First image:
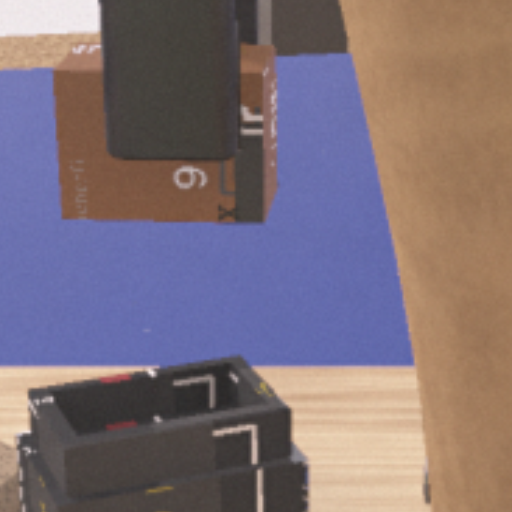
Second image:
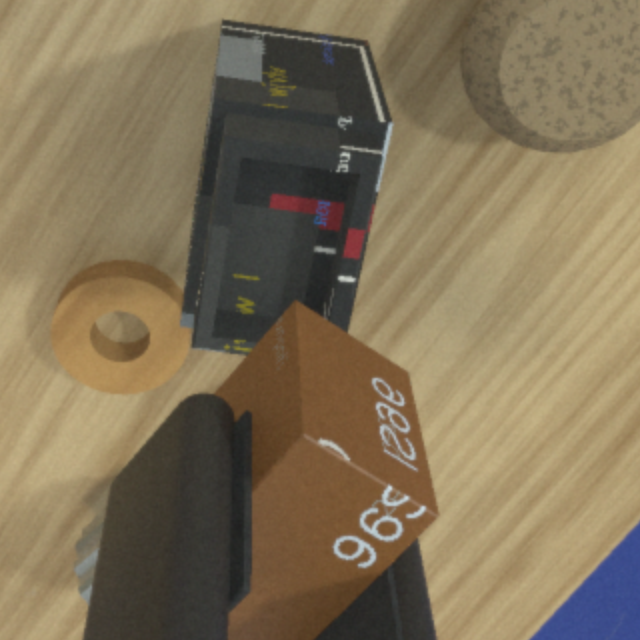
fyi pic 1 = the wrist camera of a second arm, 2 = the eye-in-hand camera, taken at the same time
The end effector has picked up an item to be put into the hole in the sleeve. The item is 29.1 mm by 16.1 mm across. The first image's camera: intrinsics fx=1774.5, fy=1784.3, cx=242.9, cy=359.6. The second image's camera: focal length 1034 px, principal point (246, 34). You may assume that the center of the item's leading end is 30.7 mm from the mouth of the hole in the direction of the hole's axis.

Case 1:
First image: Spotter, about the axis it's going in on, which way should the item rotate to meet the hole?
Counterclockwise

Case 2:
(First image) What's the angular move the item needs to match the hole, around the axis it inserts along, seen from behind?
27.6 degrees counterclockwise
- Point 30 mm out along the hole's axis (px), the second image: (290, 396)
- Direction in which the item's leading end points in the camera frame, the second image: [0.01, -0.33, 0.94]
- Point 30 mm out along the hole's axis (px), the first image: (149, 208)
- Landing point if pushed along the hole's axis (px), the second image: (271, 275)
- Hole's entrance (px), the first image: (157, 397)
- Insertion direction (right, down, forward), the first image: [0.02, 0.92, 0.39]
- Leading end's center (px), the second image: (275, 420)

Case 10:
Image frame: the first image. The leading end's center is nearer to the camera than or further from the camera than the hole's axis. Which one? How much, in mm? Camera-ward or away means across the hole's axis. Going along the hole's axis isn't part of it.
0.3 mm nearer
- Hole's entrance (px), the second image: (283, 257)
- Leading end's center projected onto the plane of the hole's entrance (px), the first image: (179, 397)
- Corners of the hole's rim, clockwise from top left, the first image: (48, 392), (230, 362), (268, 403), (77, 436)
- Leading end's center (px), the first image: (172, 204)

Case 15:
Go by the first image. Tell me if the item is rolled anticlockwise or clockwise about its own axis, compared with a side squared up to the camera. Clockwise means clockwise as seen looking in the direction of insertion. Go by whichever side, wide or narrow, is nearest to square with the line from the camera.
Clockwise
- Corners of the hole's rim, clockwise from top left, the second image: (241, 157), (360, 173), (323, 351), (211, 337)
